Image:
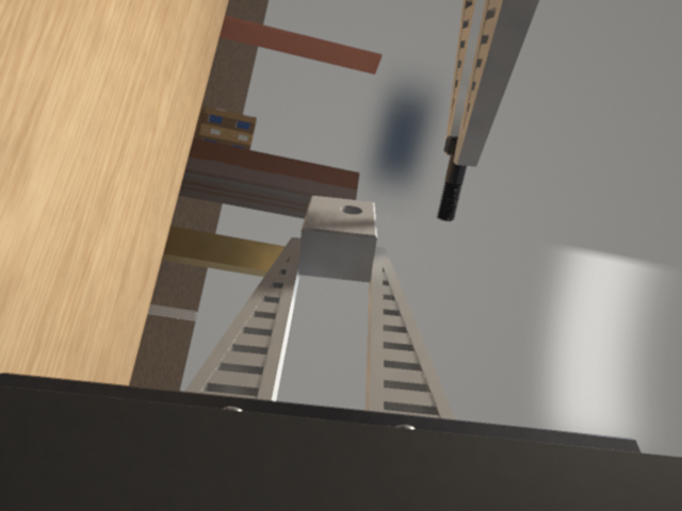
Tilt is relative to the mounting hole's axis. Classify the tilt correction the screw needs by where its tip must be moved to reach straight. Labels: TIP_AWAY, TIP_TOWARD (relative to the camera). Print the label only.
TIP_AWAY
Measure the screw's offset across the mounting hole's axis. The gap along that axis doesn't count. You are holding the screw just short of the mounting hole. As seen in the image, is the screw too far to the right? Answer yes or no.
Yes
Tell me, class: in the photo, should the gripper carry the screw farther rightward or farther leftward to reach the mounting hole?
It should carry it farther leftward.
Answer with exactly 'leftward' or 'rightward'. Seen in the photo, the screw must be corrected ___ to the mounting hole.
leftward
